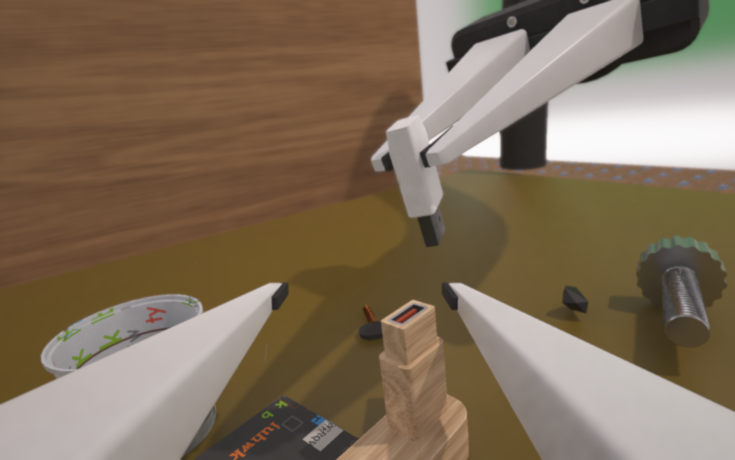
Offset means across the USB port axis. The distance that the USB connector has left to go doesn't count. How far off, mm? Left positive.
-11.2 mm
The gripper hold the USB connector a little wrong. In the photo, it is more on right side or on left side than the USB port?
Right side
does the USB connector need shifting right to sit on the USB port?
no
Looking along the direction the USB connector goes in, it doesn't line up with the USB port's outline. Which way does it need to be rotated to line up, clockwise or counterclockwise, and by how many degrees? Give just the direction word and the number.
clockwise 22.1
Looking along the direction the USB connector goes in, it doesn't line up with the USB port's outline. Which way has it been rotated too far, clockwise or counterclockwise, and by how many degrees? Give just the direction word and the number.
counterclockwise 22.1
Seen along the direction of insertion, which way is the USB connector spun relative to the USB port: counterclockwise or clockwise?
It's spun counterclockwise.
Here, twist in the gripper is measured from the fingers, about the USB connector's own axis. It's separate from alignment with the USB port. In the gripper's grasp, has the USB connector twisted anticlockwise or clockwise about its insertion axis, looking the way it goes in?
Anticlockwise
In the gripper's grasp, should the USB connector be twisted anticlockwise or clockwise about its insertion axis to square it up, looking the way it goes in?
Clockwise
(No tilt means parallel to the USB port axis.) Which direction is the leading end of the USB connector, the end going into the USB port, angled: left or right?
right
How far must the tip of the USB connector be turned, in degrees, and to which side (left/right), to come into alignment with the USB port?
10.9 degrees, left
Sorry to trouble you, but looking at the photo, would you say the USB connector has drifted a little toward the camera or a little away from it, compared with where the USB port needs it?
away
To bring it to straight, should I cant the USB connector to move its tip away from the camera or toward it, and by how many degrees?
Tip toward the camera, 6.3°
